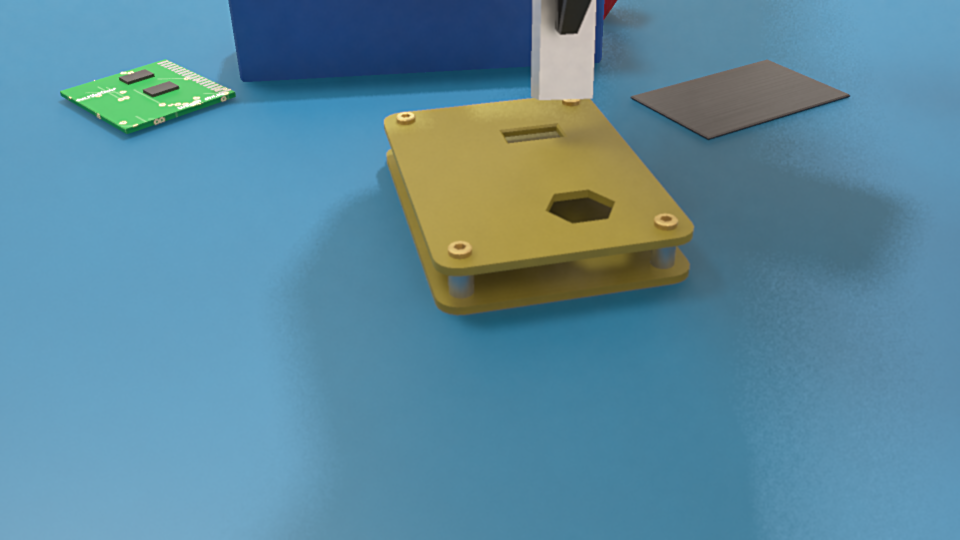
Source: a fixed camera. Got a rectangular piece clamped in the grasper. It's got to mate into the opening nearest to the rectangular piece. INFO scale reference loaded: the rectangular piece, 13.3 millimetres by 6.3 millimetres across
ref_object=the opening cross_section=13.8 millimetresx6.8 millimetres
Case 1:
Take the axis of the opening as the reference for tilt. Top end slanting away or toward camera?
away
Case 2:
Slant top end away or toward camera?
toward
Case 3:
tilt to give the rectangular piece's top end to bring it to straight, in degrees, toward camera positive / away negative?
+16°
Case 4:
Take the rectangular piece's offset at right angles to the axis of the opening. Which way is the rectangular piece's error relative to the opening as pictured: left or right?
Right
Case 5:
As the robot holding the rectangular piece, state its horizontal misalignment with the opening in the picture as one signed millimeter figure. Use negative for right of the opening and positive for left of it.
-6.7 mm
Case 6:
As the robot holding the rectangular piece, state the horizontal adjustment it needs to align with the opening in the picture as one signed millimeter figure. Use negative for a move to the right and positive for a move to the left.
+6.7 mm
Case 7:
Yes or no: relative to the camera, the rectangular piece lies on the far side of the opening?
Yes
